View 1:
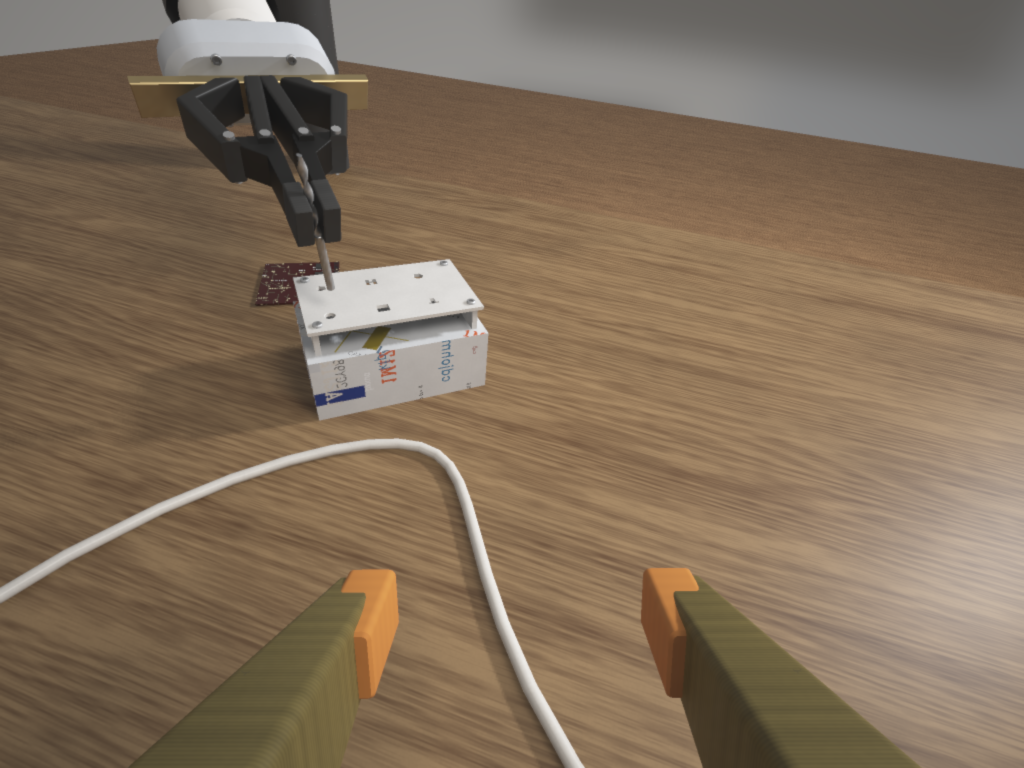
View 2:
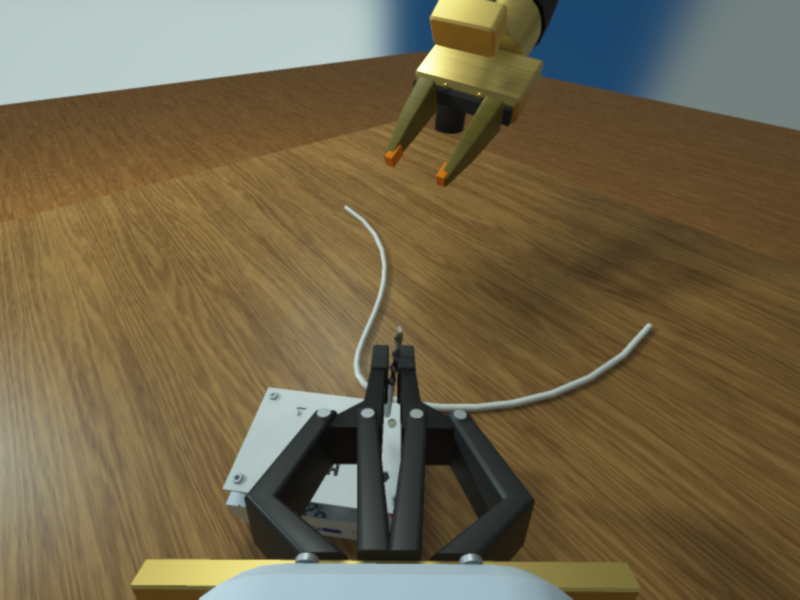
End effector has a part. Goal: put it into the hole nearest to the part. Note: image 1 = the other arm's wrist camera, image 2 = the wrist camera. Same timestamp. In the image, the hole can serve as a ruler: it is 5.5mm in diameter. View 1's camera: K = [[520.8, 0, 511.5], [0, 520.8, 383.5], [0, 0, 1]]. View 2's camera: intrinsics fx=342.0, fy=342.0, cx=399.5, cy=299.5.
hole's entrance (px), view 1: (329, 315)
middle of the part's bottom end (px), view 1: (331, 289)
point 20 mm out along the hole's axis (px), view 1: (324, 280)
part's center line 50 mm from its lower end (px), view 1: (308, 192)
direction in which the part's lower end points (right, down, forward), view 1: [-0.05, 0.70, 0.71]
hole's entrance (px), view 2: (392, 423)
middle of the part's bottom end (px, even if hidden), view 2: (386, 414)
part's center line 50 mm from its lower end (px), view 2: (395, 354)
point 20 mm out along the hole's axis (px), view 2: (392, 405)
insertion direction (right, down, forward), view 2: [-0.02, 0.72, 0.69]
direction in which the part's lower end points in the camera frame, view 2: [-0.11, 0.76, 0.64]
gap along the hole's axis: 1.4 cm
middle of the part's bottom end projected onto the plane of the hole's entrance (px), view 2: (386, 426)
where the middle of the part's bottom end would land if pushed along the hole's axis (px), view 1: (334, 312)
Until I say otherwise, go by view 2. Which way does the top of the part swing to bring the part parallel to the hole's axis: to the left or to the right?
left
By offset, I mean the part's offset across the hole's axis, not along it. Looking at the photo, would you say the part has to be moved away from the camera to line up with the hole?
Yes
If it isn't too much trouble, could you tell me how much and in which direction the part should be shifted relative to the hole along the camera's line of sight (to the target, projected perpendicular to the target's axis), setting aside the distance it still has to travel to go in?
2 mm away from the camera
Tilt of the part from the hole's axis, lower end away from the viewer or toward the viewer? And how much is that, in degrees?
toward, 4 deg
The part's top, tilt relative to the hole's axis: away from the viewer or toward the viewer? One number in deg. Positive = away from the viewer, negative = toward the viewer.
4
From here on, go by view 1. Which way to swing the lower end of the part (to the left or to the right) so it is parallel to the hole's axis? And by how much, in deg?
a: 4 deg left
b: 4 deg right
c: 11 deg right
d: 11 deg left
a
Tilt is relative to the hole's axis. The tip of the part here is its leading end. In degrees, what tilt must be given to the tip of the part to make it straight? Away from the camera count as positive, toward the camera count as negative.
-5°
